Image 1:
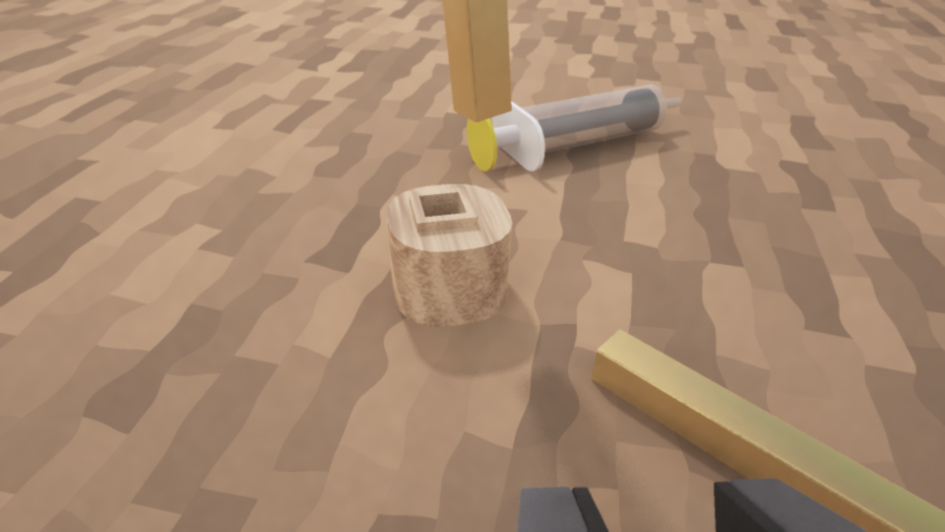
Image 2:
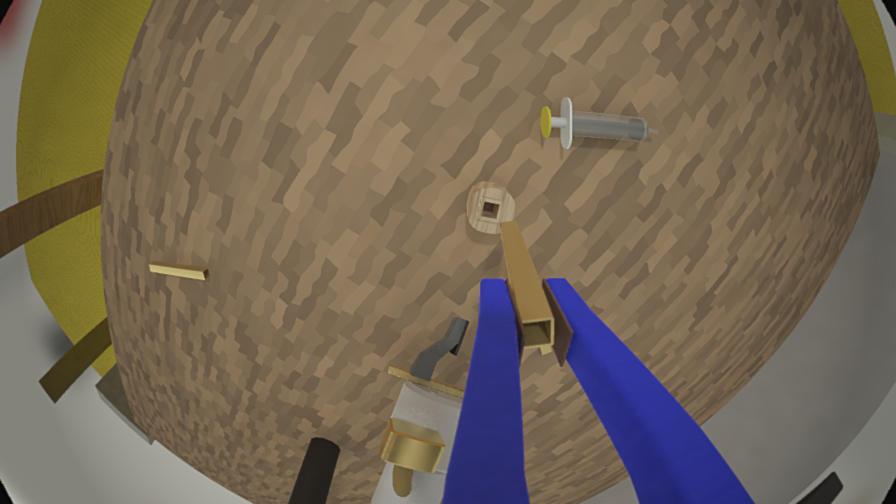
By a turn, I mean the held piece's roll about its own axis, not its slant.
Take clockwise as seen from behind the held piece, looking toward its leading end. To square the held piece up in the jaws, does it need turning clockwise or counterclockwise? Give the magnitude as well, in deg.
10° clockwise
